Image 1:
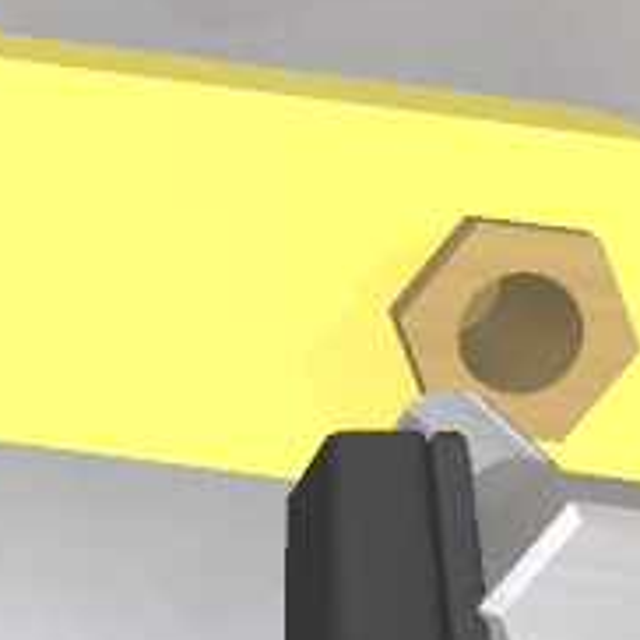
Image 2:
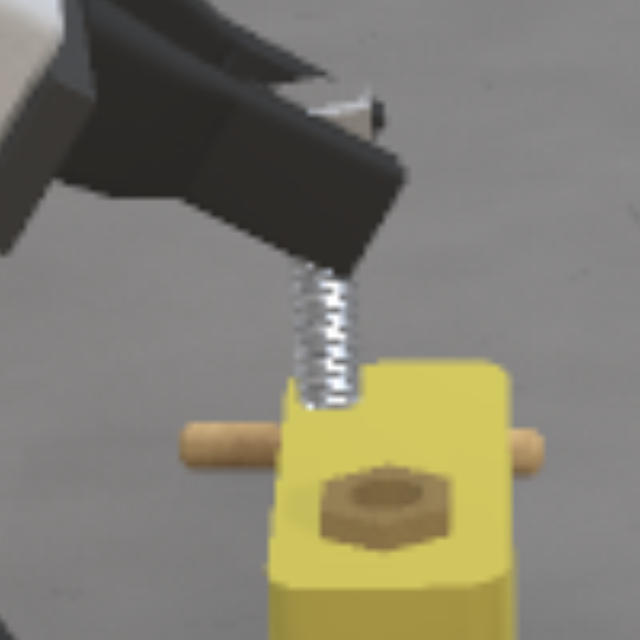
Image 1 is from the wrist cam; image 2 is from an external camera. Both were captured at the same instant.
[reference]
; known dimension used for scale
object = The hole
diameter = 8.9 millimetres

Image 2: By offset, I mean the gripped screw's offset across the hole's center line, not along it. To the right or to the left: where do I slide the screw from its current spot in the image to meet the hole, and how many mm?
To the right, 6 mm
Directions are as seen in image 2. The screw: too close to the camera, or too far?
Too far
